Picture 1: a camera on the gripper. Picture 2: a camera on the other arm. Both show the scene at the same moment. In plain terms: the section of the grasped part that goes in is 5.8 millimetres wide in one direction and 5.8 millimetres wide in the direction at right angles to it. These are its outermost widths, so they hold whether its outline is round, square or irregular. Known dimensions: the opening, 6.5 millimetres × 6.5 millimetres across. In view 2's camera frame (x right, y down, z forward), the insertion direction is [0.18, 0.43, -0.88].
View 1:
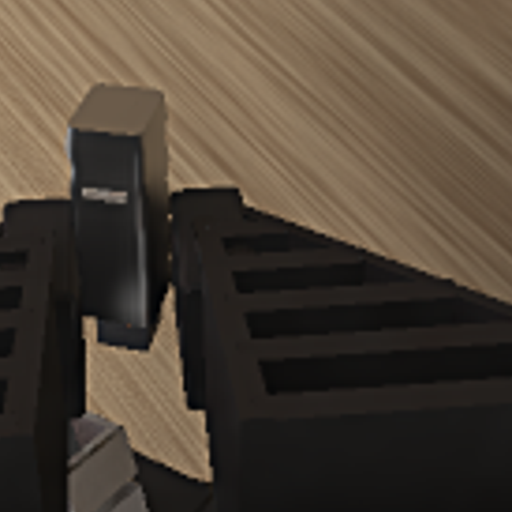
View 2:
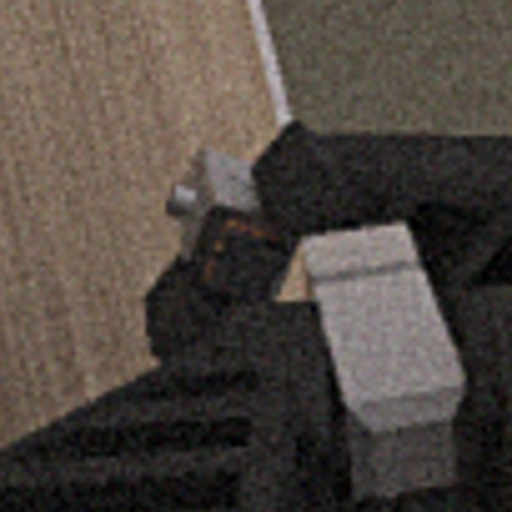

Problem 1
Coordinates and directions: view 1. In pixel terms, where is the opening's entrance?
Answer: (66,435)
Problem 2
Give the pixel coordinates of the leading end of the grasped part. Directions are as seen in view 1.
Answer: (130,331)
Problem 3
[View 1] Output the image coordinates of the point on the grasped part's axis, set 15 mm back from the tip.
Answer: (123,219)
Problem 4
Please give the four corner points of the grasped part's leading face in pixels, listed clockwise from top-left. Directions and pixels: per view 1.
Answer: (113,310), (162,318), (148,353), (97,344)
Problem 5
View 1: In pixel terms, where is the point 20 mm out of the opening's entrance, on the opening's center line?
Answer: (22,277)
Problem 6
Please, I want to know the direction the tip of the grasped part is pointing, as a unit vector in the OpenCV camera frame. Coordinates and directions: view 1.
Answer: [0.05, 0.90, 0.43]
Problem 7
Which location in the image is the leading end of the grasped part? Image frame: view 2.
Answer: (248,271)
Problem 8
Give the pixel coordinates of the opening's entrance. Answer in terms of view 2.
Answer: (355,272)
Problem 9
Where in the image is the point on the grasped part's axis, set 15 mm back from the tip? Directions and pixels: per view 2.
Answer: (235,224)
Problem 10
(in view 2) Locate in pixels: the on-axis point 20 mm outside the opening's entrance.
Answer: (322,166)
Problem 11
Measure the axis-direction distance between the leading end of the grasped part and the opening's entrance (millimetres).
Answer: 8.9
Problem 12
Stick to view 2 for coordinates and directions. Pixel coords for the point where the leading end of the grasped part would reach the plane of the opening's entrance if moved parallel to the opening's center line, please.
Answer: (259,324)
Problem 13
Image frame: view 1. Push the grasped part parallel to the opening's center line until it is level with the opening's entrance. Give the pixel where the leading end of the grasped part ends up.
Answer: (148,399)
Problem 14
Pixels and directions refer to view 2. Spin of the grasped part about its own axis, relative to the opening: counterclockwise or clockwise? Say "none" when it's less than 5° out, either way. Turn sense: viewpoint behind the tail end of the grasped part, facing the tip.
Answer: counterclockwise
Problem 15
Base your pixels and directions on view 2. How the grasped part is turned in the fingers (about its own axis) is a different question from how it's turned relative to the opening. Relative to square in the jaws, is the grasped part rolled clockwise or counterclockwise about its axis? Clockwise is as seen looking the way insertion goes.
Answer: clockwise
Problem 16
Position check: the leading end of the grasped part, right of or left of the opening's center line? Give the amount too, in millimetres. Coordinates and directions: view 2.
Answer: 9.6 mm left
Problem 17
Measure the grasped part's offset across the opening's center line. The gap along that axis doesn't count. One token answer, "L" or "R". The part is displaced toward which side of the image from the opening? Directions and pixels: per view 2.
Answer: L
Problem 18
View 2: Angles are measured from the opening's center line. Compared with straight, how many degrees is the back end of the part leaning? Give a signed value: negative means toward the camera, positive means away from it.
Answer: +13°
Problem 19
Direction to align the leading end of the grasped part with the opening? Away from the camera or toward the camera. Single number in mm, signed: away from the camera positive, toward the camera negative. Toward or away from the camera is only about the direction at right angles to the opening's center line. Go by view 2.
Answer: -2.8
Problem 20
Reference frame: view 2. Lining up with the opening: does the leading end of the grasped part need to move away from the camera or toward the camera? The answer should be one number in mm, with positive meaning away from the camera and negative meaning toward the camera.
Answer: -2.8
